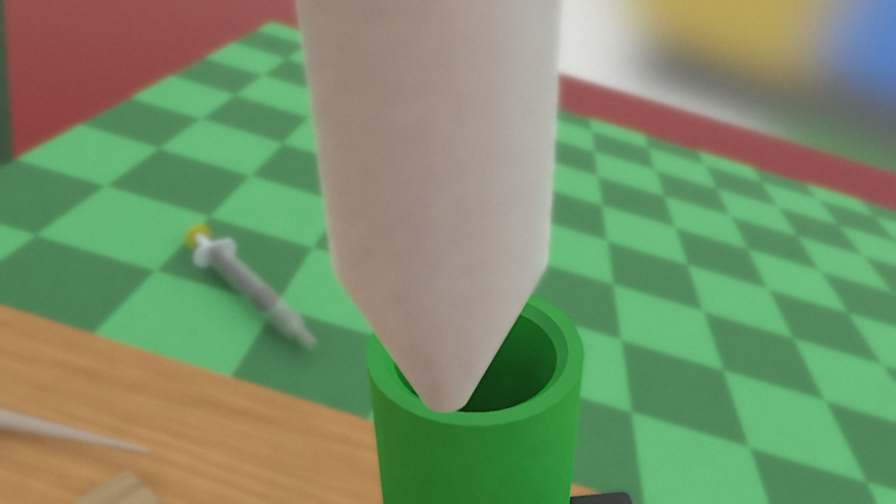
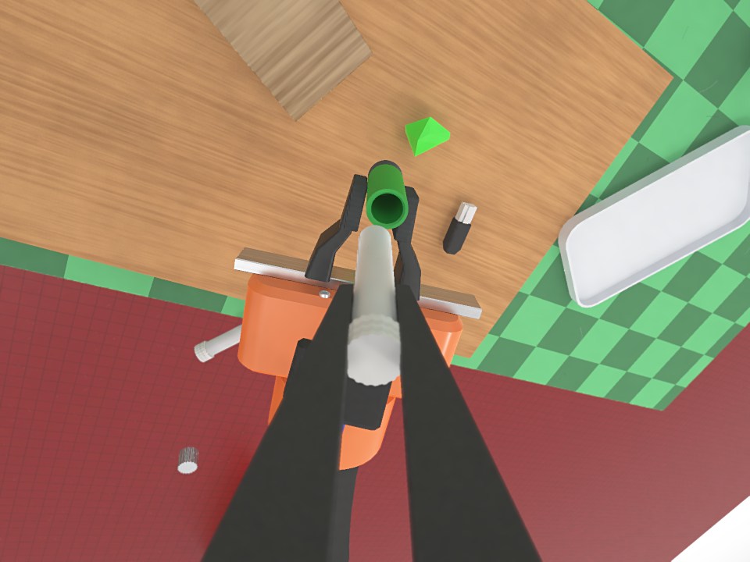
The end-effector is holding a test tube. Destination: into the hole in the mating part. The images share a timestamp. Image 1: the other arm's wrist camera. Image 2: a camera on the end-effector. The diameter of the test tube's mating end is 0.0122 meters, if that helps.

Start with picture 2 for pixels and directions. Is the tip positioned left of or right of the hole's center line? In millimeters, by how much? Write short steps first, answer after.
Tip at (374, 229), hole at (387, 209)
Gap along the axis ≈ 2.9 mm
Pushed straight in, it lands at (375, 226)
Its miss has a component of 12.5 px left
Scale that way ≈ 2.51 px/mm
Offset = 12.5 / 2.51 = 5.0 mm
Answer: Left, 5.0 mm
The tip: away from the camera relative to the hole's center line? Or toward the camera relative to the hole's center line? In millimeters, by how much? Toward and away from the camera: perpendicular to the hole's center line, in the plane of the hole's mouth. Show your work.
Picture 2: tip at (374, 229), hole at (387, 209)
Picture 1: tip at (445, 395), hole at (474, 345)
Let g be the gap along the axis, d the offset away from picture 2's camera, and s the offset to the right in picture 2
s ≈ -5.0 mm
In picture 2 it looks 7.5 mm out along the axis: 0.34 g + 0.94 d + 0.04 s = 7.5
In picture 1 it looks -3.2 mm out along the axis: 0.77 g - 0.59 d + 0.24 s = -3.2
Solving: g = 2.9 mm, d = 7.1 mm
Answer: Away, 7.1 mm
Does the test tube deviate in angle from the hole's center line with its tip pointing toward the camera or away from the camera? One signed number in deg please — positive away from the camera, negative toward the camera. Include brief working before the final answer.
If it were straight, the test tube would be seen about 22° from end-on
It's seen about 22° from end-on
Its back end leans 22 - 22 = 0°
Answer: 0
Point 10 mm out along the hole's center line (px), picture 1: (474, 234)
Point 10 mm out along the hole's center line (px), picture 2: (387, 218)
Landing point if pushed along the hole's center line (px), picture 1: (446, 426)
